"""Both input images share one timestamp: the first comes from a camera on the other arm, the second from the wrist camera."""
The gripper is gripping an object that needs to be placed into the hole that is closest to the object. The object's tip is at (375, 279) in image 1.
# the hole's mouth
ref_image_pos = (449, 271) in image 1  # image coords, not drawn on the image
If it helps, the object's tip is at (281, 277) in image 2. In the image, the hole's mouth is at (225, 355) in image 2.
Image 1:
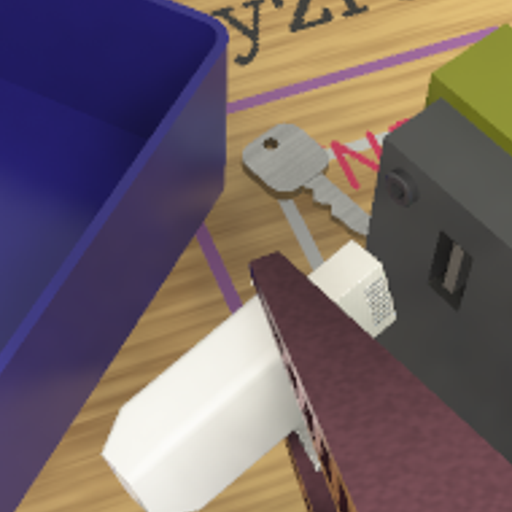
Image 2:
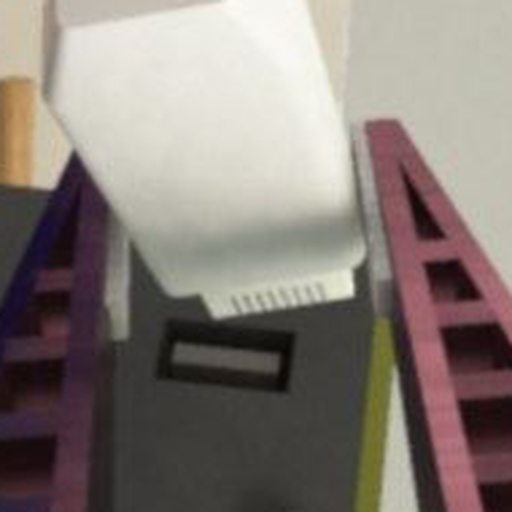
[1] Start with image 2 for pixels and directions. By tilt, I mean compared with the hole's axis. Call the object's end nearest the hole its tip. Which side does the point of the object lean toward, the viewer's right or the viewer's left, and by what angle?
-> The viewer's right, 11°
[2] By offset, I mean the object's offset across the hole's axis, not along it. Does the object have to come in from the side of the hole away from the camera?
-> Yes
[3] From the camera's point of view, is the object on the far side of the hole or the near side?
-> The far side
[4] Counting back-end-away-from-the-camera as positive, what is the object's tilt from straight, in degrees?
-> 3 degrees
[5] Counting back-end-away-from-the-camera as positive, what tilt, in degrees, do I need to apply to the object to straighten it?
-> -3 degrees
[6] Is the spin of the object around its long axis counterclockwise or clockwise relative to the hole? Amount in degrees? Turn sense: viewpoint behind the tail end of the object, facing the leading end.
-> 12 degrees counterclockwise
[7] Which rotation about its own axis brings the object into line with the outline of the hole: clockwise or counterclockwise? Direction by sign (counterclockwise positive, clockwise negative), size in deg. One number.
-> -12
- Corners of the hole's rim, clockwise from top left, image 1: (440, 229), (473, 258), (458, 312), (427, 284)
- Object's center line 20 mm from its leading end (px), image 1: (269, 368)
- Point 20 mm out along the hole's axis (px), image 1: (349, 345)
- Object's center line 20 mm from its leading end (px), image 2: (233, 171)
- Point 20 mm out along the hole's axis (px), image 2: (215, 272)
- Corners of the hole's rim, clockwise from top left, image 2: (164, 317), (296, 332), (288, 394), (153, 378)
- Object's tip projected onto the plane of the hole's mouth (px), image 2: (282, 327)
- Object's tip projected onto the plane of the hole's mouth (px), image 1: (437, 234)
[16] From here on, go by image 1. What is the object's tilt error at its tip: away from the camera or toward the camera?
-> The tip is off by 10° toward the camera.
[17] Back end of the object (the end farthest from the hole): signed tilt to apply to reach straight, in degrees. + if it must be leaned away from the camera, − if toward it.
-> -10°
